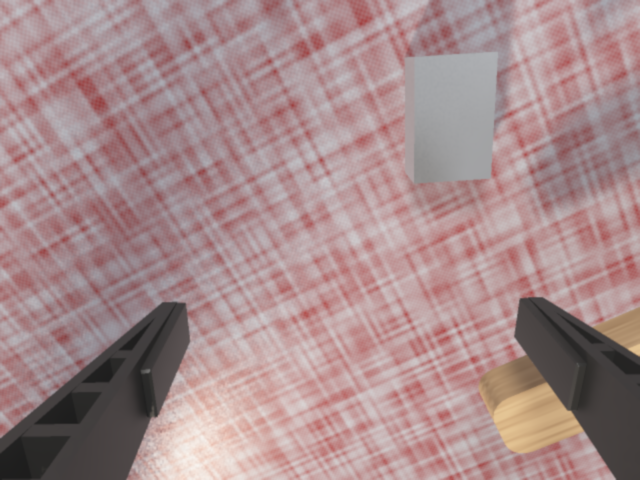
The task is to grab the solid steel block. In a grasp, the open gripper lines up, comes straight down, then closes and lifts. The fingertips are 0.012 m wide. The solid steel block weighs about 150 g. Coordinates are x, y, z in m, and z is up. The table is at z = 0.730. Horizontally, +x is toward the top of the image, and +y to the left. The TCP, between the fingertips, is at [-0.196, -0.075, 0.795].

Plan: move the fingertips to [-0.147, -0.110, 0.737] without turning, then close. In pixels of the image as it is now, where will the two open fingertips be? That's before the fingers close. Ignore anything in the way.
[316, 112] and [569, 109]

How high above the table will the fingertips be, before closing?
0.007 m

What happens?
It's held firmly, and lifts cleanly.

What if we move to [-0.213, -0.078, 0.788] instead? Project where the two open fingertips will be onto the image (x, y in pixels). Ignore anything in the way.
[208, 362] and [507, 358]

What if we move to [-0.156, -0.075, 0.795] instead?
[173, 176] and [538, 172]

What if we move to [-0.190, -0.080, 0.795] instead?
[205, 301] and [537, 296]
